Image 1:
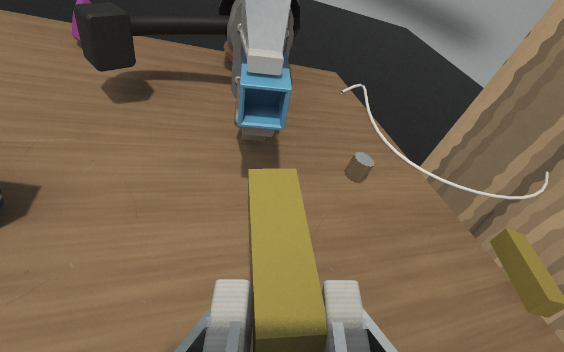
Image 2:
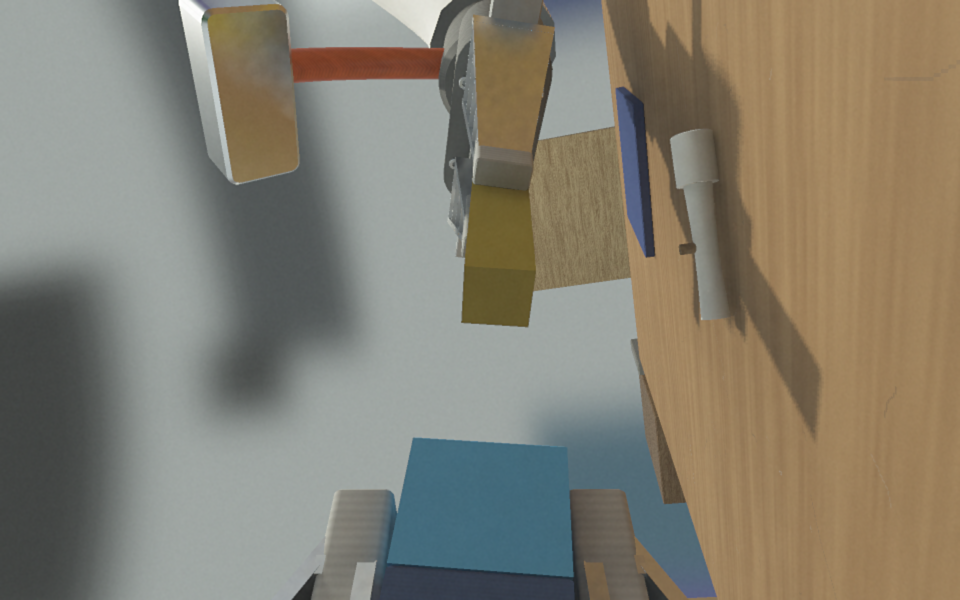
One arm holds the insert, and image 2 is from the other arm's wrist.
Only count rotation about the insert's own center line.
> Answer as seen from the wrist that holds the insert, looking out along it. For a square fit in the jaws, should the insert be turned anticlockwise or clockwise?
Anticlockwise
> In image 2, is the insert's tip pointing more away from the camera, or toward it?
Toward
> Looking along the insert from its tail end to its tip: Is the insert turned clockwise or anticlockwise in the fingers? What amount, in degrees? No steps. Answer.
5 deg clockwise
